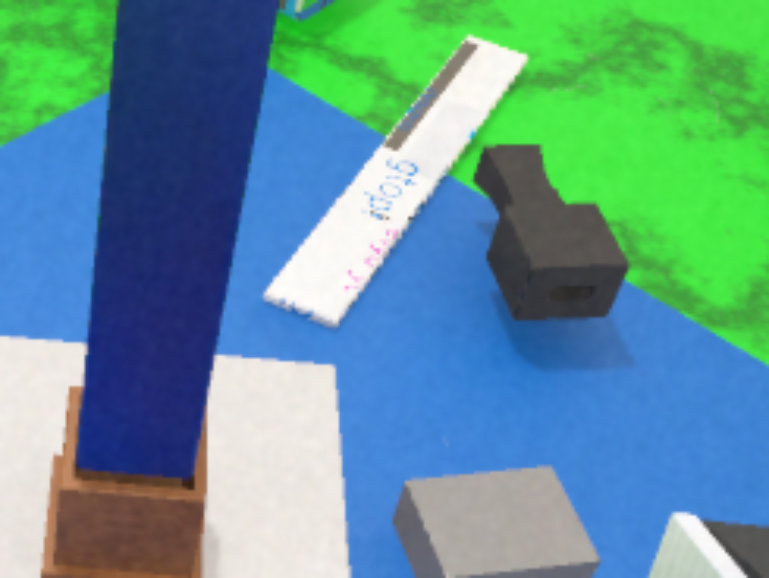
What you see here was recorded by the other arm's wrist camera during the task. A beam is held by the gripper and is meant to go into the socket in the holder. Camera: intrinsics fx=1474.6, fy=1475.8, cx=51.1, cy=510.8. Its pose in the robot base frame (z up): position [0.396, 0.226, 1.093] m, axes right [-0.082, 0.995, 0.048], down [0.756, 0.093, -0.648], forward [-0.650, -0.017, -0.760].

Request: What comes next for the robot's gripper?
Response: It's lined up and straight, so push it straight in.
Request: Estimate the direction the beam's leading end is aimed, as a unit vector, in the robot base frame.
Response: [0.00, 0.00, -1.00]
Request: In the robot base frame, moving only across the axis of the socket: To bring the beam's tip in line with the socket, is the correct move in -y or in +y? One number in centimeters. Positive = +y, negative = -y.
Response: 0.00
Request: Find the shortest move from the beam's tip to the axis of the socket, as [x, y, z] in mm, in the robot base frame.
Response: [0.0, 0.0, 0.0]
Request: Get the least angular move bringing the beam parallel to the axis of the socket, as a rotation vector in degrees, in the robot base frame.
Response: [0, 0, 0]
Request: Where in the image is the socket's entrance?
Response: (135, 440)
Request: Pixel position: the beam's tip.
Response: (136, 431)
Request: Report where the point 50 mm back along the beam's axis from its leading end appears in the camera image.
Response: (168, 195)
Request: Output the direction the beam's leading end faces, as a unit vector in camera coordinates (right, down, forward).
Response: [-0.05, 0.65, 0.76]
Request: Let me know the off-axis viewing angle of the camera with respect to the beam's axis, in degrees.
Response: 44.0 degrees
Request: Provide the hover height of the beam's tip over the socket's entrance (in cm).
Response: 0.23 cm
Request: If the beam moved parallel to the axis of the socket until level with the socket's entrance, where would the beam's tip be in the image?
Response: (135, 440)
